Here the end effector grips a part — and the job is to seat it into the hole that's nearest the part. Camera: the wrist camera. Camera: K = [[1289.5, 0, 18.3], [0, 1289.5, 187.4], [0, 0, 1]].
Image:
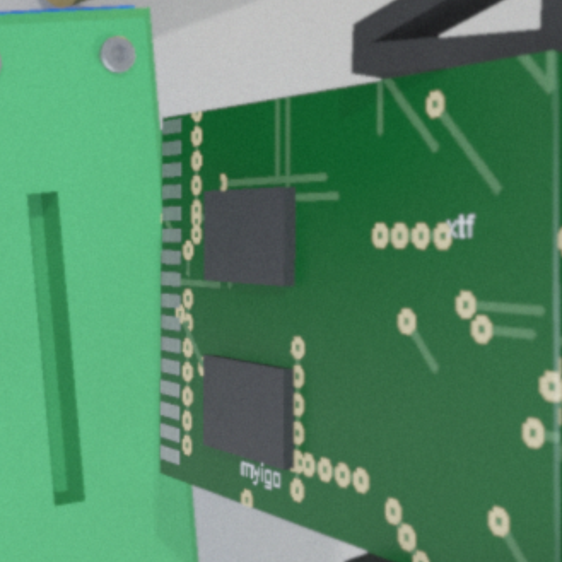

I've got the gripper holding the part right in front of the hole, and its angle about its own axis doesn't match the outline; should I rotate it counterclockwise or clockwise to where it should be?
Rotate it 6° counterclockwise.
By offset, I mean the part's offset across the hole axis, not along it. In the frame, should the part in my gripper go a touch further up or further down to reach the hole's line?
down
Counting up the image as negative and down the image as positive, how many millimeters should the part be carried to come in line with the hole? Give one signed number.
+7.8 mm
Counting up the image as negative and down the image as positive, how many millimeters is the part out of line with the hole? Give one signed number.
-7.8 mm
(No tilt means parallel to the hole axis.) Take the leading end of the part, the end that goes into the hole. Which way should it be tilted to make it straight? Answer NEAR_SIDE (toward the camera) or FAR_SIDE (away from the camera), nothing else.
FAR_SIDE
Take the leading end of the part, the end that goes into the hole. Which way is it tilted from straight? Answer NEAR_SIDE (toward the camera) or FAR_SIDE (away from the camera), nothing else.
NEAR_SIDE
